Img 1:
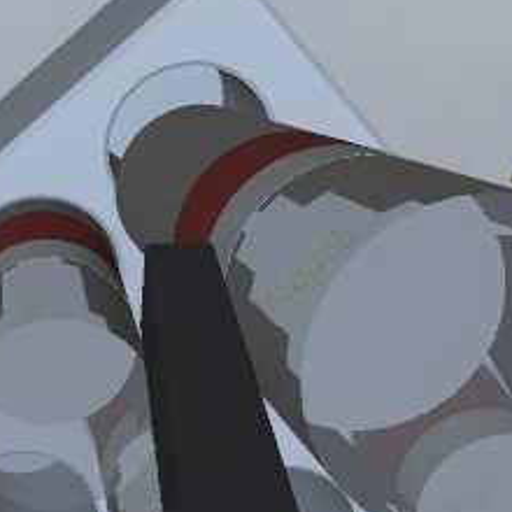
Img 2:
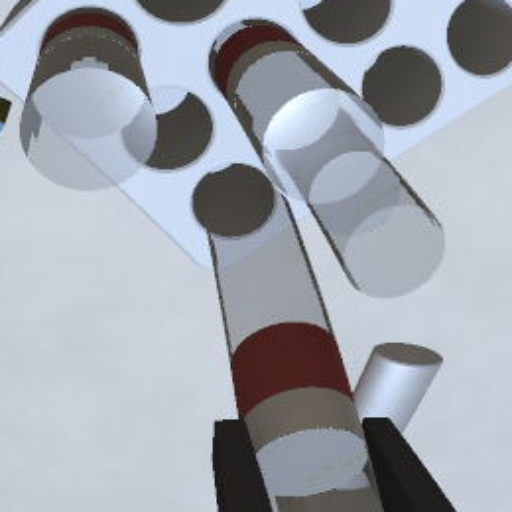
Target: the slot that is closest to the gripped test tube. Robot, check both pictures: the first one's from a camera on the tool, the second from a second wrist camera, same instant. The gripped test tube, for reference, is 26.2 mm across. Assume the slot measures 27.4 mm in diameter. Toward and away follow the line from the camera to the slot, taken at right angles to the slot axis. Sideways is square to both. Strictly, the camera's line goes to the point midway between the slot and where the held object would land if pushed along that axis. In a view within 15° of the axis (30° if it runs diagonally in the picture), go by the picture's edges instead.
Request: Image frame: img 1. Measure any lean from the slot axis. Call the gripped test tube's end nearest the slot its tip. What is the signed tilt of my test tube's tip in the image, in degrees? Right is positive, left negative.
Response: -2°

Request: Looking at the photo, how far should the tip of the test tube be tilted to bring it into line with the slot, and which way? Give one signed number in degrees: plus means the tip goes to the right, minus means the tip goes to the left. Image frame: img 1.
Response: 2°

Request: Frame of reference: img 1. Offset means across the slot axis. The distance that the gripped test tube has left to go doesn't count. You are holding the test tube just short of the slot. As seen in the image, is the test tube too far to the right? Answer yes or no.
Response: No

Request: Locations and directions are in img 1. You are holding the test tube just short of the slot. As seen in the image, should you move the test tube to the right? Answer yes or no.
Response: Yes

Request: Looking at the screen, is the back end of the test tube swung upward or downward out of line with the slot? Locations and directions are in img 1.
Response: upward

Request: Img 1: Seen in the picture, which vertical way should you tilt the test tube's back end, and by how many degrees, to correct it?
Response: Down, 6°

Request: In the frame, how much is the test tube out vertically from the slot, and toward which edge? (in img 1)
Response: 3 mm, toward the bottom edge
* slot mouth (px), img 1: (191,148)
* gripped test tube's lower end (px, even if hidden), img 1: (197,188)
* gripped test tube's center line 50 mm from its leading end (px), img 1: (271,235)
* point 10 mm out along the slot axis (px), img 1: (200,160)
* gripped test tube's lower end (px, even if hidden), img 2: (248,217)
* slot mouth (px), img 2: (234,202)
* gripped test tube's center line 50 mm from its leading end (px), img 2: (279,336)
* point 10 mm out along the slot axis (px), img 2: (240,217)
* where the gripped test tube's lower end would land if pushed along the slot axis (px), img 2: (238,193)
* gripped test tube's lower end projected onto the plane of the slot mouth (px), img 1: (184,167)

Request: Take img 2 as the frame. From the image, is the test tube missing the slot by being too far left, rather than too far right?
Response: No
